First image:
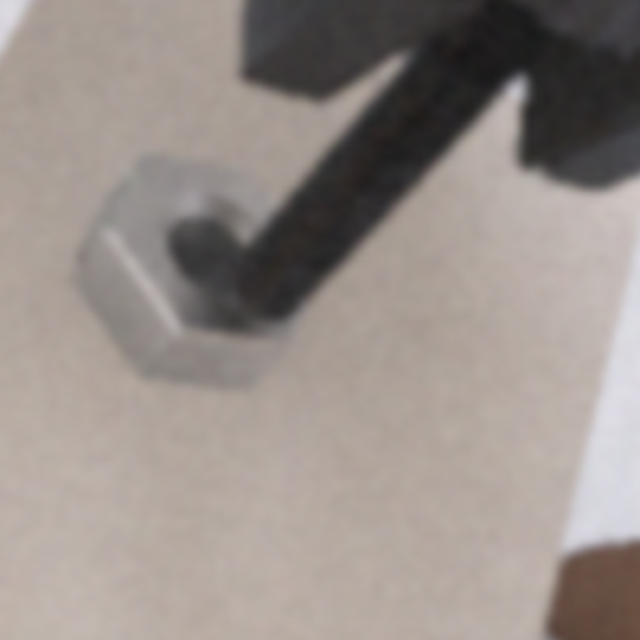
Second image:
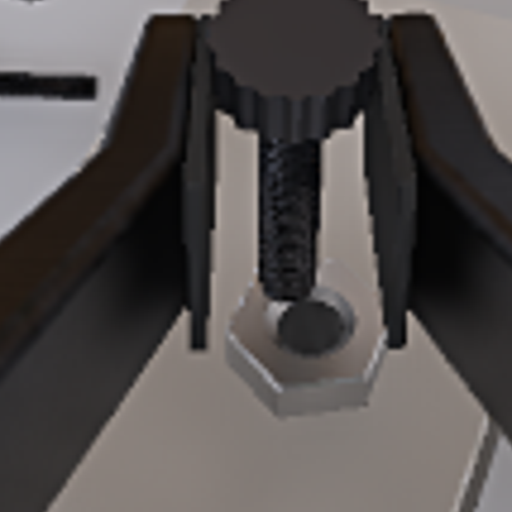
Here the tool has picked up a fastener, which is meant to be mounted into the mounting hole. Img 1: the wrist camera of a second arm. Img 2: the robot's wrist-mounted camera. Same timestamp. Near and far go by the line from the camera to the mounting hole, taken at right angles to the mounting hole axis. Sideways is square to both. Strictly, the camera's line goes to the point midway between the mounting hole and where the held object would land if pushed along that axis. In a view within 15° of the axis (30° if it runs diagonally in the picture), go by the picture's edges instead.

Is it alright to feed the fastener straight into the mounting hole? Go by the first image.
Not yet. Tilt the fastener's back end 2.0° toward the viewer, pivoting on its tip. Move the fastener 4 mm to the left and 2 mm away from the viewer. Then slide it straight in.

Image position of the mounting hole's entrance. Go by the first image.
(219, 246)

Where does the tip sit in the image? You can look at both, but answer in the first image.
(261, 291)

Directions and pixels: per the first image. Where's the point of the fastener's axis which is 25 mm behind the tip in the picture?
(479, 48)

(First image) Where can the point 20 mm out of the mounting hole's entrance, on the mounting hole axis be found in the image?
(380, 67)

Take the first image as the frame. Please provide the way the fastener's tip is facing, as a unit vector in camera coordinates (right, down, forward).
[-0.38, 0.51, 0.77]

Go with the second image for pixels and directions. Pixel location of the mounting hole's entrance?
(310, 320)

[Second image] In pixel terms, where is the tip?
(287, 282)

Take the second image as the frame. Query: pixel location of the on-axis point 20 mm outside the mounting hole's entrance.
(316, 204)

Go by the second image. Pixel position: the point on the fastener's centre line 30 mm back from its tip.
(292, 100)

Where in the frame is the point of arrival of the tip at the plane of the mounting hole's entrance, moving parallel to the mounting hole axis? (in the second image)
(287, 289)

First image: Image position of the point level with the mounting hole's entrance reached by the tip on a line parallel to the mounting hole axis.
(251, 301)
